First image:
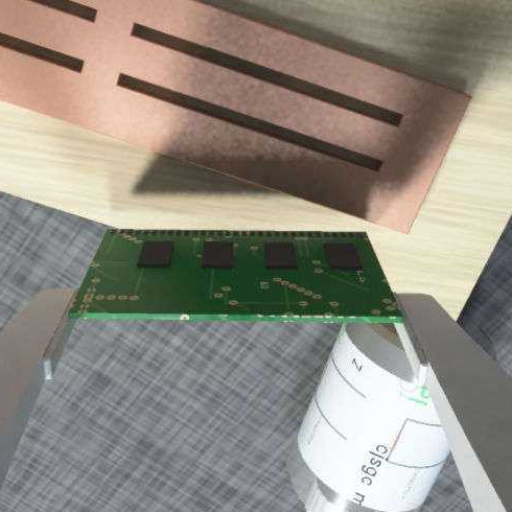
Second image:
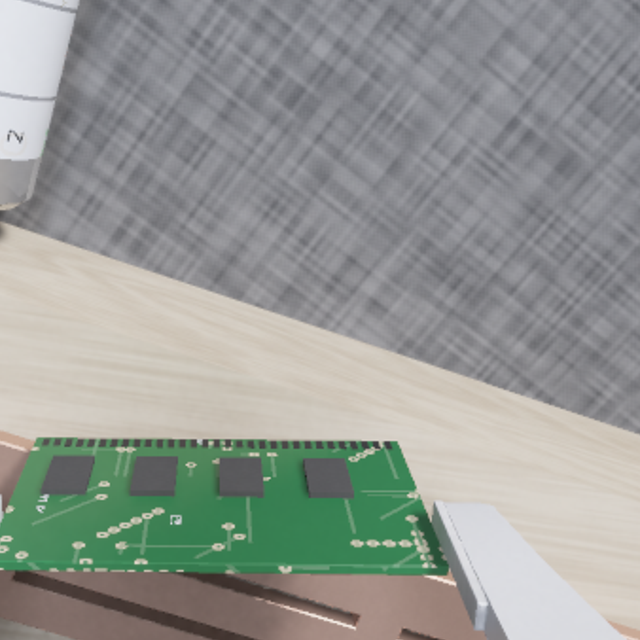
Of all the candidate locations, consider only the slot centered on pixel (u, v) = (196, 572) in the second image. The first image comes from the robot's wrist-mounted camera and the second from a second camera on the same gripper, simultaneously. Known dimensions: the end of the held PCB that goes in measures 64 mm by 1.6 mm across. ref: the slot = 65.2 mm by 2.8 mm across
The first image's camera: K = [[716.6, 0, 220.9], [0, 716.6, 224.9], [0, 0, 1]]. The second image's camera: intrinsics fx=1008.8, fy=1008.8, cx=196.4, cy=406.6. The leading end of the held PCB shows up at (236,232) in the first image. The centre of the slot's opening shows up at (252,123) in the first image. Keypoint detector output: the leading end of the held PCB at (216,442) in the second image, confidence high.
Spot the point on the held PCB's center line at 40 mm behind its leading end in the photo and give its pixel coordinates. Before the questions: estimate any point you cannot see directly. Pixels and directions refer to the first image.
(235,309)

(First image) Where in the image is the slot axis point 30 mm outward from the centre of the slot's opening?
(254,159)

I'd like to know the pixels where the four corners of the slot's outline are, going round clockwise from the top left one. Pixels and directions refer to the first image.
(120,73), (382,161), (378,172), (117,84)

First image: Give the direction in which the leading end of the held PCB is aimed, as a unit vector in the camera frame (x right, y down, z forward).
[0.02, -0.37, 0.93]

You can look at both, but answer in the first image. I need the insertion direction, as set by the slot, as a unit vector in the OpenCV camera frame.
[0.02, -0.37, 0.93]

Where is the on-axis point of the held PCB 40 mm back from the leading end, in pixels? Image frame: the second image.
(215,556)

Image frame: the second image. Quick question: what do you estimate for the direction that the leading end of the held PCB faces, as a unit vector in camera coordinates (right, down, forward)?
[0.02, -0.37, 0.93]

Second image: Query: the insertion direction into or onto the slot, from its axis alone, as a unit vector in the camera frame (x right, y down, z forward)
[0.02, -0.37, 0.93]

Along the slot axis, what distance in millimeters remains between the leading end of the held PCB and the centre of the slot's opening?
1.1 mm

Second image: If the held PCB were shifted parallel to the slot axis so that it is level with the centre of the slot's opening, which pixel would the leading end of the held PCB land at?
(216,440)

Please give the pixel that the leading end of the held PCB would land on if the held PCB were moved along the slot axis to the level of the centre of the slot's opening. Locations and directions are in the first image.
(236,231)

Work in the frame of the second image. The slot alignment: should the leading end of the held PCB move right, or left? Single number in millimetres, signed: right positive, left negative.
-2.9

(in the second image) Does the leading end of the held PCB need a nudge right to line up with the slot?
No

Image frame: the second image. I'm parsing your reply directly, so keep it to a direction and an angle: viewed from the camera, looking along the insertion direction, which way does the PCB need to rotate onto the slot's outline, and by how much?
clockwise 18.5°

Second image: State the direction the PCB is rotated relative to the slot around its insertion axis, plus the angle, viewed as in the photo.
counterclockwise, 18.5°

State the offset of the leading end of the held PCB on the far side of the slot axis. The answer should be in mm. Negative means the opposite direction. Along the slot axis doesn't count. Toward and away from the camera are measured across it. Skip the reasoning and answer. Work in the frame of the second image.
-27.3

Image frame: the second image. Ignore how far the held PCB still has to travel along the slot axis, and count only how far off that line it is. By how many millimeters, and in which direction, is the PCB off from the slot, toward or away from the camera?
27.3 mm toward the camera

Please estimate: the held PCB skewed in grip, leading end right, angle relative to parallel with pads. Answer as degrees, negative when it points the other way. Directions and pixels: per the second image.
-0.1

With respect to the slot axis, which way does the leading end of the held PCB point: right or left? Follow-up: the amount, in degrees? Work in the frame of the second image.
Left, 0.1°
